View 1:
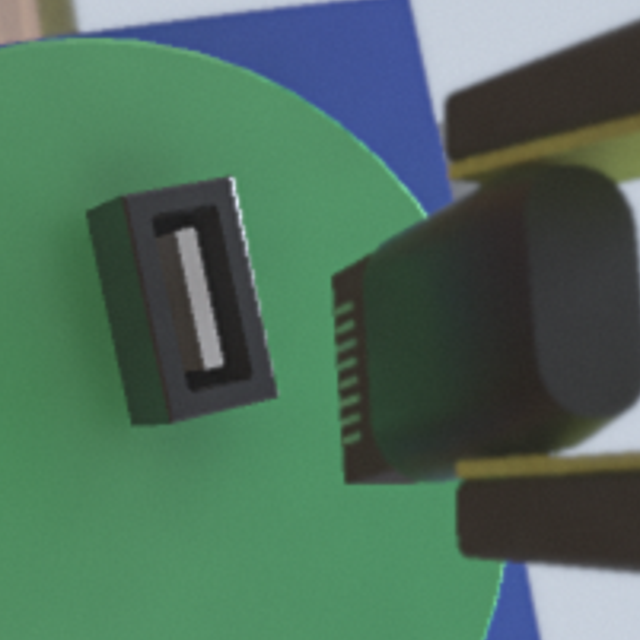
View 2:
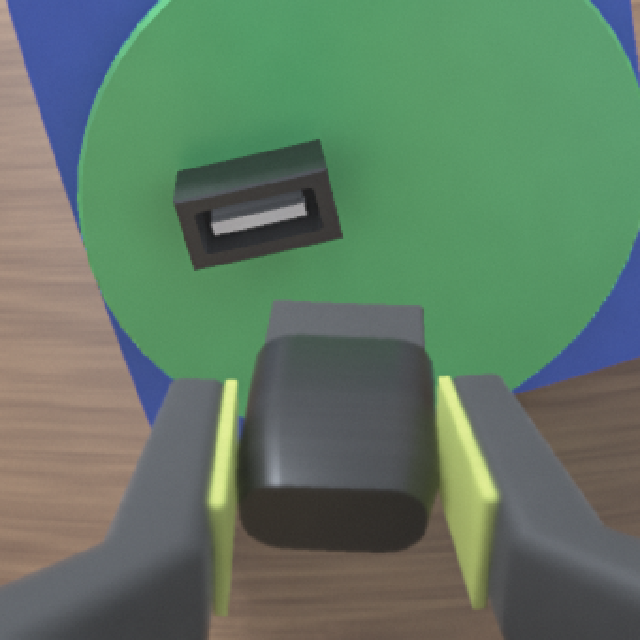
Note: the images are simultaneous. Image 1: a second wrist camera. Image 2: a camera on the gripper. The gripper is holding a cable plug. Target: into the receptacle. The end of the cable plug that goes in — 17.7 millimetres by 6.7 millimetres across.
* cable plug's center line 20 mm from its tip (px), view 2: (339, 433)
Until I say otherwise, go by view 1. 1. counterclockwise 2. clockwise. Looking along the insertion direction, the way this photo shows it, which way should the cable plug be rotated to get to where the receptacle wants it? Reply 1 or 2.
1
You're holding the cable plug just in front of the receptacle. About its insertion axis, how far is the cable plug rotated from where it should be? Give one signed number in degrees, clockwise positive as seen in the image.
+13°
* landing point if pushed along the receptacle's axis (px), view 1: (220, 393)
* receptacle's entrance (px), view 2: (259, 221)
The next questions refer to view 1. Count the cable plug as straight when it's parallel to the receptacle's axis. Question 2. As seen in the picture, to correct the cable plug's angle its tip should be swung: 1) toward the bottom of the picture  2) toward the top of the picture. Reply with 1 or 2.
2
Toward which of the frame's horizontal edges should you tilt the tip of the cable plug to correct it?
Toward the top edge
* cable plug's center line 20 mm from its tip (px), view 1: (493, 329)
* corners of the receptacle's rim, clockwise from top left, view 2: (193, 213), (313, 186), (324, 229), (205, 255)
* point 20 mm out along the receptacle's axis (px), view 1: (287, 277)
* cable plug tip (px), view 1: (372, 379)
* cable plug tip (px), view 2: (346, 325)
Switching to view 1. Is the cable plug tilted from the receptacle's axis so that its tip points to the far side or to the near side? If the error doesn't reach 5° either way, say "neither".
neither
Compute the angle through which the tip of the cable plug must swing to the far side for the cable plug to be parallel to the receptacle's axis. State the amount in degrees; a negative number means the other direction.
-1
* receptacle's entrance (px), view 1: (202, 297)
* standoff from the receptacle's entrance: 32.4 mm
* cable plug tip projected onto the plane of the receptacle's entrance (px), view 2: (323, 208)
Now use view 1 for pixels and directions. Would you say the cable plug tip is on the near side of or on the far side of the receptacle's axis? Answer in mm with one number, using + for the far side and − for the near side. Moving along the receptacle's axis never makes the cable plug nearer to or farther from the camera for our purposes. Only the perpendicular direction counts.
0.2
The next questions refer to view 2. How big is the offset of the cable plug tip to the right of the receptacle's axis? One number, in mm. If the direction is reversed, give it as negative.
9.8
